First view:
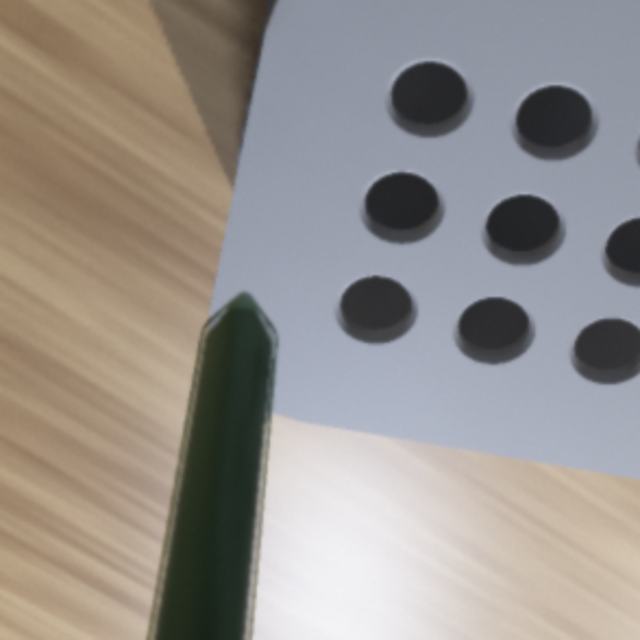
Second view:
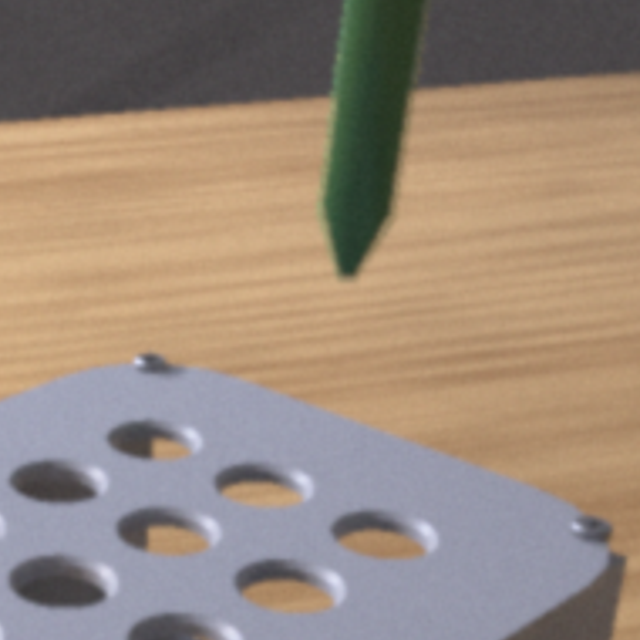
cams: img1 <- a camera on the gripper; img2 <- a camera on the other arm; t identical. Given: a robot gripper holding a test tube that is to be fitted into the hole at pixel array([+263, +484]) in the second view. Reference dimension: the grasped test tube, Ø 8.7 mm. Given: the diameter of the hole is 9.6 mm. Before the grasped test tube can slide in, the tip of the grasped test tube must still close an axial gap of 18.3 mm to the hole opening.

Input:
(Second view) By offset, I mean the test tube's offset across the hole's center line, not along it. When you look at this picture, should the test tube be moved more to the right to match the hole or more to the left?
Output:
left
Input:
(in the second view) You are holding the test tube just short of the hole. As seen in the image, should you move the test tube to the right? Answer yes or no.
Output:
No
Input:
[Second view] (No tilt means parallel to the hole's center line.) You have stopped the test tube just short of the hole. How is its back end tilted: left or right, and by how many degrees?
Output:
Right, 2°
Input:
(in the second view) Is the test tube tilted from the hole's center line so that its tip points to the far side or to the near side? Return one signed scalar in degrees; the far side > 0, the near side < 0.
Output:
2
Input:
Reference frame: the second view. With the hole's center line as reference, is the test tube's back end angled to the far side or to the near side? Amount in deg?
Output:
2 deg to the near side
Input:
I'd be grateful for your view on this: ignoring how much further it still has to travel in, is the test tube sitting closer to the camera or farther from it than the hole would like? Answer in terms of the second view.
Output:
farther
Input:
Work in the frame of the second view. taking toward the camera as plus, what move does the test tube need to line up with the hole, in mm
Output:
+17.2 mm
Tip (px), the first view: (244, 299)
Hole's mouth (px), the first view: (402, 207)
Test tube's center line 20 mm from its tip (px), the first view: (229, 414)
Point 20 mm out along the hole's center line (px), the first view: (404, 305)
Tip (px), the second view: (346, 279)
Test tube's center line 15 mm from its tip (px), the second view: (364, 152)
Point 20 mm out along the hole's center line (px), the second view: (278, 315)
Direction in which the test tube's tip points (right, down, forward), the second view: [-0.03, 0.87, 0.49]
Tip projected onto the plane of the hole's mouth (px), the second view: (330, 426)
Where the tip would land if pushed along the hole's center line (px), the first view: (257, 210)
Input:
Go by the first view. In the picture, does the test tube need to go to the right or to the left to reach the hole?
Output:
It needs to go to the right.
